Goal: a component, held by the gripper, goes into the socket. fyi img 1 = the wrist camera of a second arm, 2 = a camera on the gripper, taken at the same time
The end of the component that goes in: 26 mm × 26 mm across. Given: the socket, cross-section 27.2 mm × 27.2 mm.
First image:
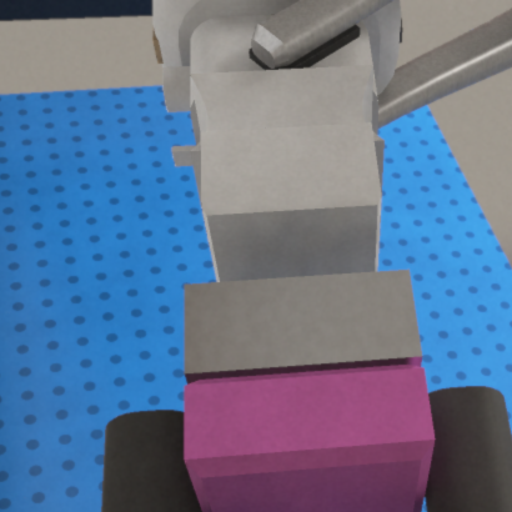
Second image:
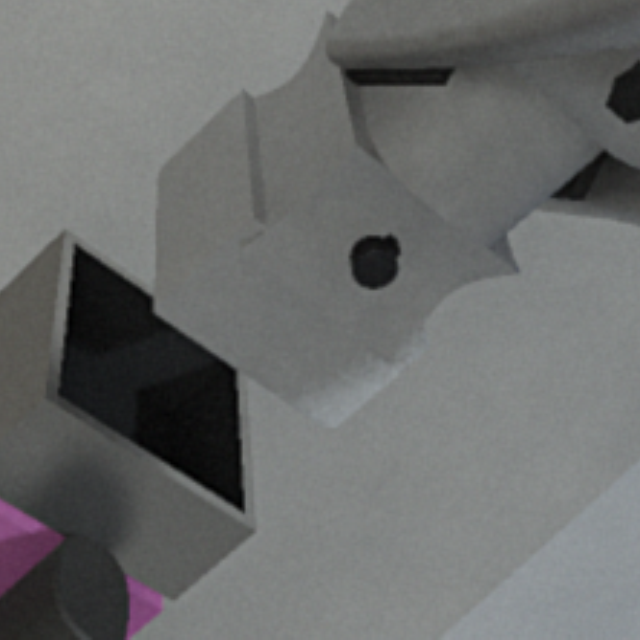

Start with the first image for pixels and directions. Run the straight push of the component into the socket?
Yes. It's lined up and straight, so guide it straight in.
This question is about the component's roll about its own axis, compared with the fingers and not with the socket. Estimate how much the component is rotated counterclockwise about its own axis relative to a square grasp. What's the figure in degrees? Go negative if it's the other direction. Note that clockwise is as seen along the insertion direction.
0
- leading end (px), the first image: (296, 262)
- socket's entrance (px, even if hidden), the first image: (302, 337)
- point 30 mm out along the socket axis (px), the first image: (290, 184)
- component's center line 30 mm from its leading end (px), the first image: (286, 123)
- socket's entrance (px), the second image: (156, 372)
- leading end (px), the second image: (236, 299)
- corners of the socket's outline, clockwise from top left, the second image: (74, 241), (236, 353), (245, 514), (57, 395)
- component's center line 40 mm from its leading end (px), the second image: (486, 71)
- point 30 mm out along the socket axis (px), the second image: (333, 211)
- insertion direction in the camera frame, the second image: [-0.69, 0.68, 0.24]
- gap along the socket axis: 14.0 mm
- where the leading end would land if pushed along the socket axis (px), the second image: (156, 372)
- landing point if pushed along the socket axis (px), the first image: (302, 337)
